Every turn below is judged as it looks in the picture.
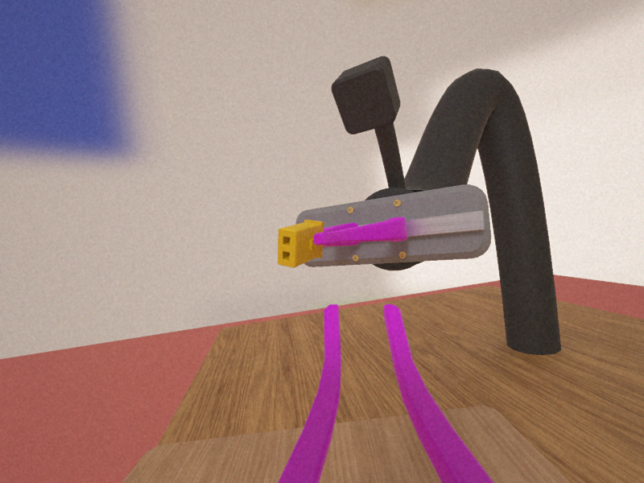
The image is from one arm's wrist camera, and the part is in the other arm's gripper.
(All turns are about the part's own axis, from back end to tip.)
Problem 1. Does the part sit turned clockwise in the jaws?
Yes
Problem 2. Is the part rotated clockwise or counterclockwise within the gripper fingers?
Clockwise
